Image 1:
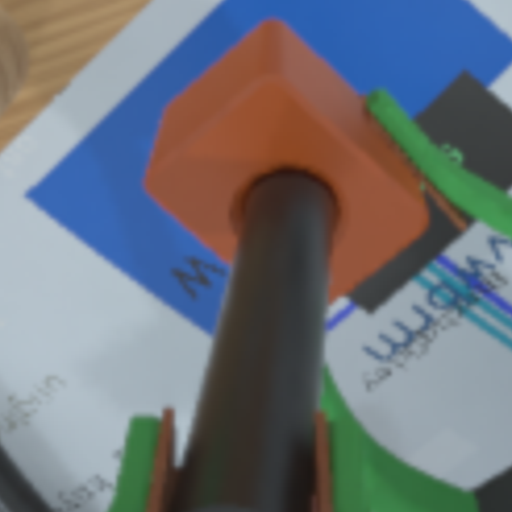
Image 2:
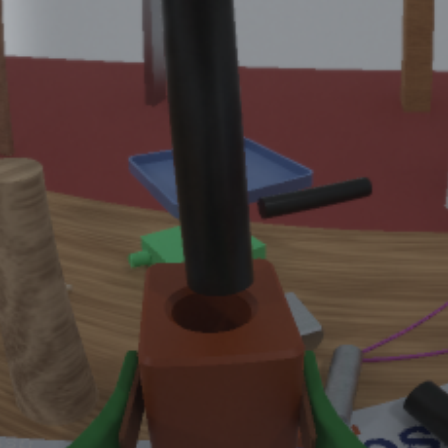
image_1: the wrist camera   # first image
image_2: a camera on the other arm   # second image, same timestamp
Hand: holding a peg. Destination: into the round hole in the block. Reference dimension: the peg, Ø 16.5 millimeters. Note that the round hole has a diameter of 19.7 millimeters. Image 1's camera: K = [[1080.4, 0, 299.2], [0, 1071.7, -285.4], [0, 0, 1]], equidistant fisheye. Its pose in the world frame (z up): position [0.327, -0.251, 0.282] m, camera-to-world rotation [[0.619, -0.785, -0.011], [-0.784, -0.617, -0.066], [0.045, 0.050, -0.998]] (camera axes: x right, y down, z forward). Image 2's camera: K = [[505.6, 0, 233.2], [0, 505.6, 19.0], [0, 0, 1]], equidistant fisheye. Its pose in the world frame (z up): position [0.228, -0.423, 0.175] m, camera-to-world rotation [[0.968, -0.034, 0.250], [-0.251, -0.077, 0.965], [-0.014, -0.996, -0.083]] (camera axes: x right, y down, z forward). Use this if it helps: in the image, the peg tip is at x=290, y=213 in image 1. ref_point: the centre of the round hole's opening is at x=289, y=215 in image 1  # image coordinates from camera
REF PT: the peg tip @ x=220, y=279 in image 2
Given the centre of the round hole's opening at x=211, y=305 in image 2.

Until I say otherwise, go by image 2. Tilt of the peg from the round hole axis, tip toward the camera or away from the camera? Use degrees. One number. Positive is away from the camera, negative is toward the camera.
-3
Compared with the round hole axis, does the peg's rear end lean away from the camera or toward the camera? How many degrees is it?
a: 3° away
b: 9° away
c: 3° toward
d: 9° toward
a
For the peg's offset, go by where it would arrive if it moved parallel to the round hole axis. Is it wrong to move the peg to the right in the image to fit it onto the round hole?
Yes
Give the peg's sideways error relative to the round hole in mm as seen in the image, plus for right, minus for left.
+2.4 mm
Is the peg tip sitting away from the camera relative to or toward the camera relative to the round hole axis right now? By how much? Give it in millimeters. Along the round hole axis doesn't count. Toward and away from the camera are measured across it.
Away, 2.8 mm
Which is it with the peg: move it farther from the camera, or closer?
Move it closer to the camera, 2.8 mm.
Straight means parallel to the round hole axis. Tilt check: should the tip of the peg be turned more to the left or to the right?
left
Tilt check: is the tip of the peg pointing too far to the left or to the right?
right
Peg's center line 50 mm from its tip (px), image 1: x=265, y=362
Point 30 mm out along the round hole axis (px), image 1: x=290, y=294
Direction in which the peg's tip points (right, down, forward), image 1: [0.06, -0.01, 1.00]
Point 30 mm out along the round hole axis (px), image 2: x=207, y=196
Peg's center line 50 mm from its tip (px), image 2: x=202, y=80
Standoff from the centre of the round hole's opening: 6.1 mm
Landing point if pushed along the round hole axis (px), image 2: x=221, y=299
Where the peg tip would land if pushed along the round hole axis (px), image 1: x=290, y=199
